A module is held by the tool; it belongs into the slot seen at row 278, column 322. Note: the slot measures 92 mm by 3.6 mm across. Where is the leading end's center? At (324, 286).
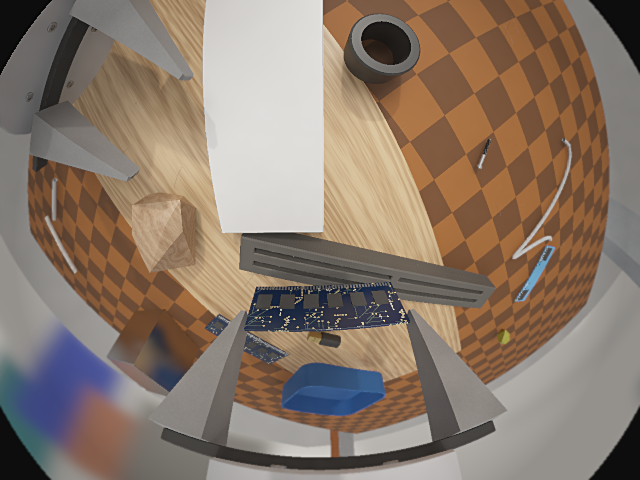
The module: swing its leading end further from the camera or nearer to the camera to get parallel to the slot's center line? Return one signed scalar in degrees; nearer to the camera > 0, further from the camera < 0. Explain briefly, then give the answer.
If it were straight, the module would be seen about 42° from end-on
It's seen about 38° from end-on
Its tail end leans 42 - 38 = 4° nearer to the camera, so its leading end points further from the camera
Answer: 4
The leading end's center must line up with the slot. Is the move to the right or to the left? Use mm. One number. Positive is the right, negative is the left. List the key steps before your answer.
Leading end at (324, 286), slot at (322, 278)
Gap along the axis ≈ 3.9 mm
Pushed straight in, it lands at (324, 282)
Its miss has a component of 2.0 px to the right
Scale that way ≈ 1.51 px/mm
Offset = 2.0 / 1.51 = 1.3 mm
Answer: -1.3
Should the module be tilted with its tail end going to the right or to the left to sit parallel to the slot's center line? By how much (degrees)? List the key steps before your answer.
Leading end at (324, 286)
30 mm back along its center line: (328, 319)
If it were straight, that would be at (325, 321)
The difference has a component of 2.9 px to the right
At about 1.83 px/mm, that's 2.9 / 1.83 = 1.6 mm
Its tail end leans asin(1.6 / 30) = 3° that way, so its leading end points to the left
Answer: left, 3°
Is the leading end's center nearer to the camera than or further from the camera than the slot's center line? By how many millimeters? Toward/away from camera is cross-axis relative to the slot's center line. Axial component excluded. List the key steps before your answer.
Leading end at (324, 286), slot at (322, 278)
Gap along the axis ≈ 3.9 mm
Pushed straight in, it lands at (324, 282)
Its miss has a component of 4.2 px further from the camera
Scale that way ≈ 1.15 px/mm
Offset = 4.2 / 1.15 = 3.7 mm
Answer: further, 3.7 mm
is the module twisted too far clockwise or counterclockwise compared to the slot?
counterclockwise
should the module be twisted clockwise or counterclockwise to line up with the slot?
clockwise
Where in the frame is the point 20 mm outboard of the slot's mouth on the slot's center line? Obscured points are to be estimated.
(322, 299)
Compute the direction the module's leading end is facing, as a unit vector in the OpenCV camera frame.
[-0.05, -0.43, 0.90]
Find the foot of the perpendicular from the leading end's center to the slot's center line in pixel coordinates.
(322, 282)
